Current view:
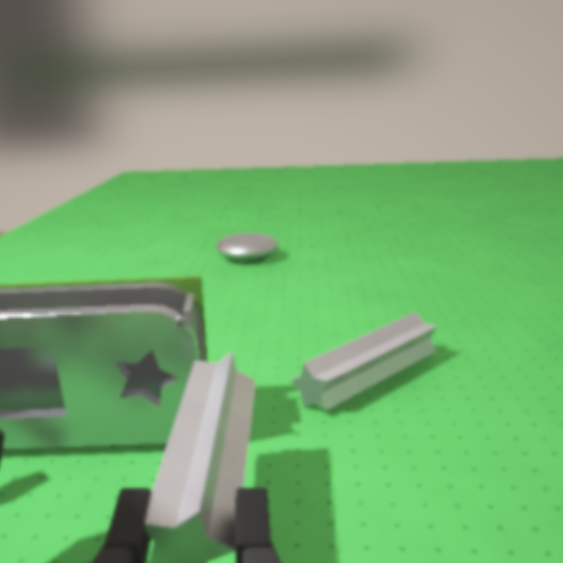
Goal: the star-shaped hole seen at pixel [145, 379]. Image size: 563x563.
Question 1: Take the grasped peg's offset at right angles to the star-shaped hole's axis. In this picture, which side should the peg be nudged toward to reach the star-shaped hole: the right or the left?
It should be nudged toward the left.
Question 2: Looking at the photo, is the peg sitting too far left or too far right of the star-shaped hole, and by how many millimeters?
Too far right, 31 mm
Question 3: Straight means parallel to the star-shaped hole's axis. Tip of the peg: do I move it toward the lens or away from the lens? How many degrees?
Away from the lens, 2°
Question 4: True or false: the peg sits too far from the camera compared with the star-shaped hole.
False
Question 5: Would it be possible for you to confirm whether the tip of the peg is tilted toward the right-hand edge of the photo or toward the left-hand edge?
It is tilted toward the right-hand edge.
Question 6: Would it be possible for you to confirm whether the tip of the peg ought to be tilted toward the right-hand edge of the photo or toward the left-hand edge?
It ought to be tilted toward the left-hand edge.
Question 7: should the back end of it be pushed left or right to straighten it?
right
